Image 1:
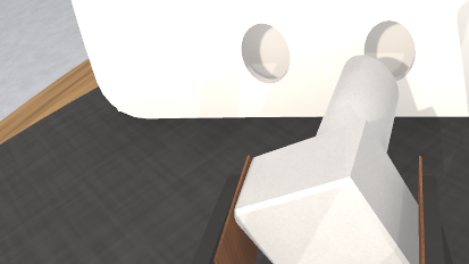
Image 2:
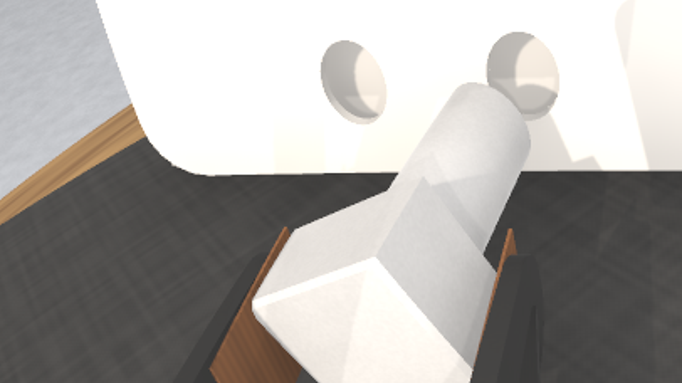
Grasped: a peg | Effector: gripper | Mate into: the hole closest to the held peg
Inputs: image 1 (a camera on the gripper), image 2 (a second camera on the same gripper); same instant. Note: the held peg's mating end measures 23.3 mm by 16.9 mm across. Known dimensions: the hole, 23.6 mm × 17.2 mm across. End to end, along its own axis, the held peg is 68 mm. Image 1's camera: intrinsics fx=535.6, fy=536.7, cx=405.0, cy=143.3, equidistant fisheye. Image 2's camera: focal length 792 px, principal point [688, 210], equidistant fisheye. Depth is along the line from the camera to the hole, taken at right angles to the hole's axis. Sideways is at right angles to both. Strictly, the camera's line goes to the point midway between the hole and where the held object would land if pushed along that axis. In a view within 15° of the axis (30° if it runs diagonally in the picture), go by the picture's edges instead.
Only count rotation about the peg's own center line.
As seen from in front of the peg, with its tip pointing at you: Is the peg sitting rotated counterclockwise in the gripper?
no
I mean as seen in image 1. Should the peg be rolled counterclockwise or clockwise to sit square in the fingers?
clockwise
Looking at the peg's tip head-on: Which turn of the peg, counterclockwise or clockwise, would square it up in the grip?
counterclockwise
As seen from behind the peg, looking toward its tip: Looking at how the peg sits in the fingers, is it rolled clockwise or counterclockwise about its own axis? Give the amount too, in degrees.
25 deg counterclockwise
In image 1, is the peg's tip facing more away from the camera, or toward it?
away
